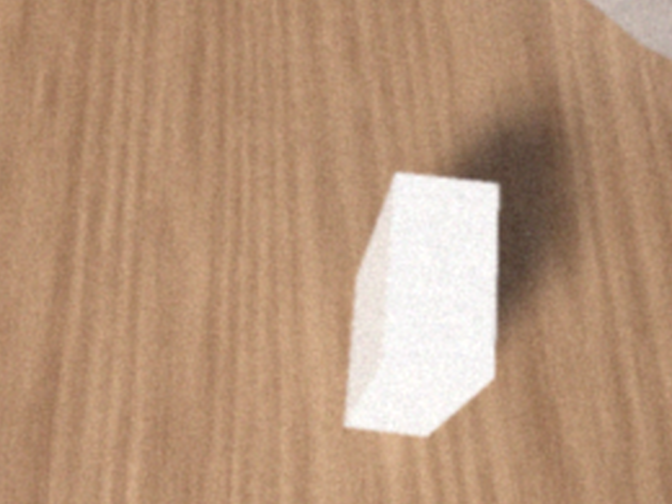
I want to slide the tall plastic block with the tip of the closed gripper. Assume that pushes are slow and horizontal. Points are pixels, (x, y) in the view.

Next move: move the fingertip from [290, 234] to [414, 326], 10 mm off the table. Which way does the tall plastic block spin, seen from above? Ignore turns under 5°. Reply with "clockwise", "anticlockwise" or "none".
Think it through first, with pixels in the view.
In the view, it goes mostly right.
The center of mass is at [412, 318]. Projected to the push's height, it's at [397, 343].
The push's line passes above the center of mass.
Pushing right, above the center of mass, turns it clockwise.
Answer: clockwise
